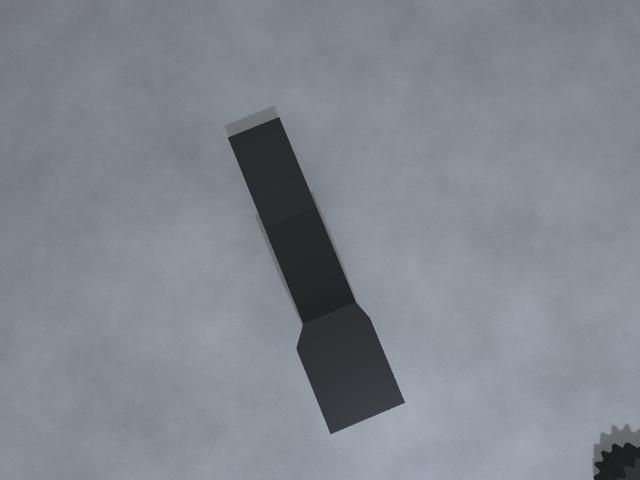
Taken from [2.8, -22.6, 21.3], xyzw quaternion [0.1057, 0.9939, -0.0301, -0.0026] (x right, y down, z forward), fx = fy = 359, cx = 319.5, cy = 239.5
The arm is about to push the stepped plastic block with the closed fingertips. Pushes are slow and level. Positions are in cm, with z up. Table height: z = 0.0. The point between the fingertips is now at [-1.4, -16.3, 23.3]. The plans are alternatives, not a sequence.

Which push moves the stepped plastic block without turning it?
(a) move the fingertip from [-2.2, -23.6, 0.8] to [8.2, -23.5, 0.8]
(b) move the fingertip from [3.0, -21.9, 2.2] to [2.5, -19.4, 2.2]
(b)
